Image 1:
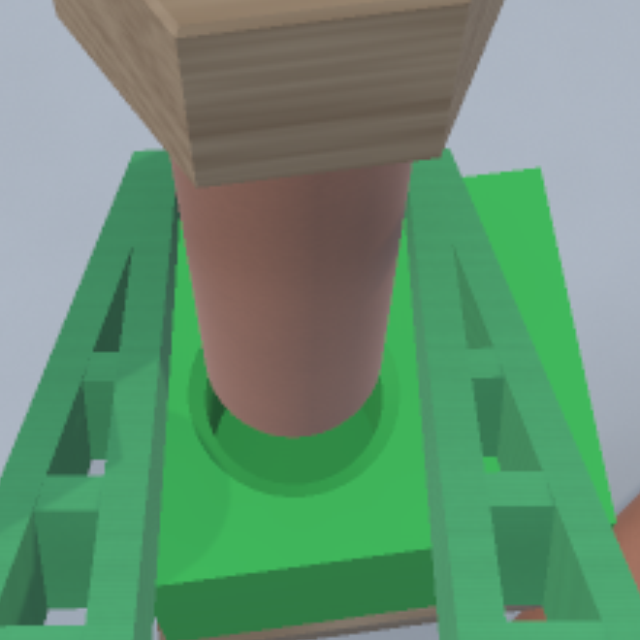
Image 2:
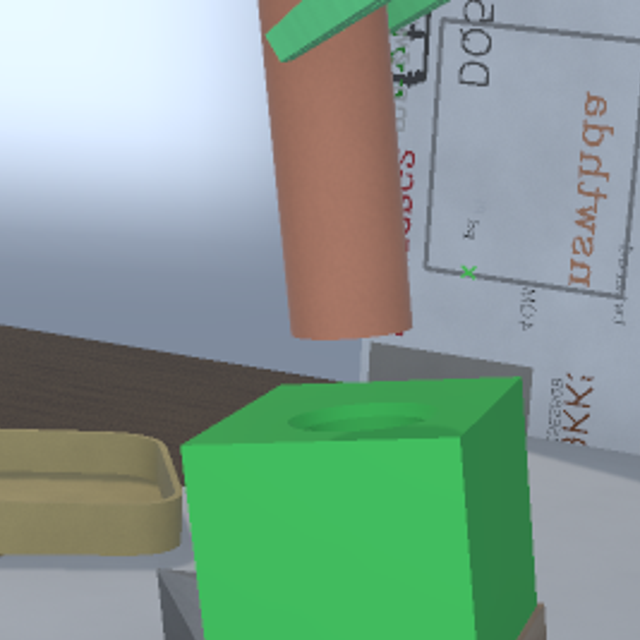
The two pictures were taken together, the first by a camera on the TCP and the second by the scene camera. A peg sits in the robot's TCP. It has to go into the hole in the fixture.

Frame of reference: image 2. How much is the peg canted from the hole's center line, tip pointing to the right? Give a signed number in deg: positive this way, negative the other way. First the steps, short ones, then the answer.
Tip at [352, 330]
30 mm back along its center line: [335, 144]
If it were straight, that would be at [334, 144]
The difference has a component of 0.8 px to the right
At about 6.21 px/mm, that's 0.8 / 6.21 = 0.1 mm
Its tail end leans asin(0.1 / 30) = 0° that way
=> 0
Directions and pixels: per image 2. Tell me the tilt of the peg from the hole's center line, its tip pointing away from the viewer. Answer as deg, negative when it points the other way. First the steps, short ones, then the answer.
If it were straight, the peg would be seen about 82° from end-on
It's seen about 82° from end-on
Its tail end leans 82 - 82 = 0°
=> 0
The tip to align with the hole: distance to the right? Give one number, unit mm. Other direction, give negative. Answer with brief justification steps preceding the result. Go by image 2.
Tip at [352, 330], hole at [364, 416]
Gap along the axis ≈ 14.5 mm
Pushed straight in, it lands at [360, 416]
Its miss has a component of 3.9 px to the left
Scale that way ≈ 5.95 px/mm
Offset = 3.9 / 5.95 = 0.7 mm
=> +0.7
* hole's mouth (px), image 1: [294, 391]
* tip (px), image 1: [293, 349]
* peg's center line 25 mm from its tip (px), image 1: [292, 275]
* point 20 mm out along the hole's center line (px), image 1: [293, 340]
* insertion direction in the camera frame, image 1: [0.00, 0.42, 0.91]
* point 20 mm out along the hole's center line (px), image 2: [352, 296]
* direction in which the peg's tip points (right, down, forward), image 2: [0.05, 0.95, 0.32]
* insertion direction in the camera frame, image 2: [0.06, 0.95, 0.32]
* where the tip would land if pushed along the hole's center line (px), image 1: [293, 385]
